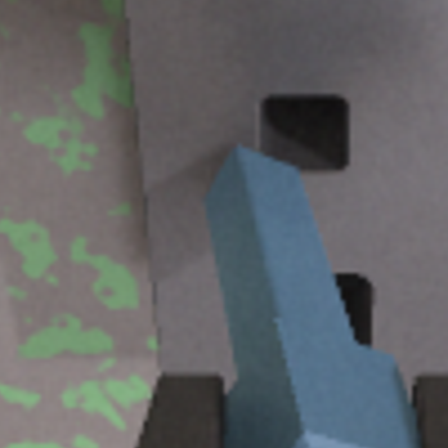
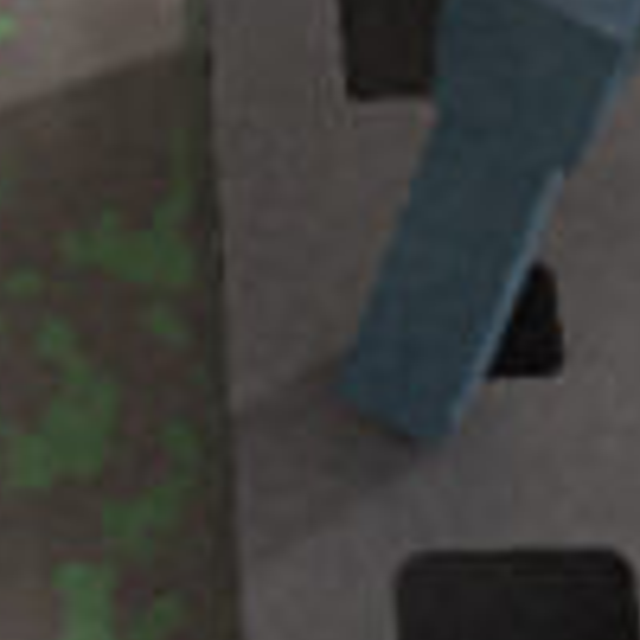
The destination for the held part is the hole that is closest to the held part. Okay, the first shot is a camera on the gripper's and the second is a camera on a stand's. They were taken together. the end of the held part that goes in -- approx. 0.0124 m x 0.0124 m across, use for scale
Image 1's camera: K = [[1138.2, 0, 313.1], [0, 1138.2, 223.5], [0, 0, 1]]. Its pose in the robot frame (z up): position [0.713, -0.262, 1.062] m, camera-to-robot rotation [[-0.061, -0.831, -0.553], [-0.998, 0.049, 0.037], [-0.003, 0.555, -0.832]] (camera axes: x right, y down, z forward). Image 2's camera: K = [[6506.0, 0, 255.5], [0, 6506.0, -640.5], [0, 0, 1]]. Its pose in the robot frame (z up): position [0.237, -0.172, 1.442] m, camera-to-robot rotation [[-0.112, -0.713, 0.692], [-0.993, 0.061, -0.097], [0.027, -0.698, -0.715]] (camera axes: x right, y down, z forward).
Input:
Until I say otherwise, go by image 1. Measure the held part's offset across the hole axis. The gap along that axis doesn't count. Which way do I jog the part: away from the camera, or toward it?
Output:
toward

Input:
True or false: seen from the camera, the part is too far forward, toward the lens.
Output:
False

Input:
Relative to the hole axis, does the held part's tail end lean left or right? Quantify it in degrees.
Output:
Right, 10 degrees

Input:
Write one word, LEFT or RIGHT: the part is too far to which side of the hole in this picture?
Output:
LEFT

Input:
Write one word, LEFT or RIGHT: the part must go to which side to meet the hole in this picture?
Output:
RIGHT

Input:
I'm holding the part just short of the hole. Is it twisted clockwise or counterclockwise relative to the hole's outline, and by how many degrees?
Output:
Clockwise, 29 degrees.

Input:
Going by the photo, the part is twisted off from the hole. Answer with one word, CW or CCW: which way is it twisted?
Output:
CW

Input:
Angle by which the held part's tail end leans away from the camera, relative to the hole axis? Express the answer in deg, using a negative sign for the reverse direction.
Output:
-1

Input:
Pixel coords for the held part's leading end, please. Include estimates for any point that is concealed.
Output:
(250, 185)

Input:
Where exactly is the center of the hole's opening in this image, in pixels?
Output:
(304, 135)

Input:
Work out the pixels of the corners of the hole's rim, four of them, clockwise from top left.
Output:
(258, 96), (348, 96), (347, 173), (261, 173)

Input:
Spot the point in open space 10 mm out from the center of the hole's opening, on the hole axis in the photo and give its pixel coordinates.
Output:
(303, 167)

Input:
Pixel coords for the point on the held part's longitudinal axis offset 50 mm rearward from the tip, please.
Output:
(302, 385)

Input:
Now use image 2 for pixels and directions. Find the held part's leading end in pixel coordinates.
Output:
(409, 382)

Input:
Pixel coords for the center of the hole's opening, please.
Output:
(489, 319)

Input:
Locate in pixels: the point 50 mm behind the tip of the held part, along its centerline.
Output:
(526, 76)

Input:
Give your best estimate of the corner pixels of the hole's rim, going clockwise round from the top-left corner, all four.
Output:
(414, 265), (552, 261), (564, 375), (424, 379)

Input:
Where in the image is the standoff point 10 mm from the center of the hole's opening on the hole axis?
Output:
(494, 261)

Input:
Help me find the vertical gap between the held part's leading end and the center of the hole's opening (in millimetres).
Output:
1.5 mm

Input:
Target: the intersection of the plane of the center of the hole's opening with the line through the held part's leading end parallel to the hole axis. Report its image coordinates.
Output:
(408, 391)

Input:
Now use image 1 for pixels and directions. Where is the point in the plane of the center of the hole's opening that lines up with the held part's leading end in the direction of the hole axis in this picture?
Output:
(251, 180)
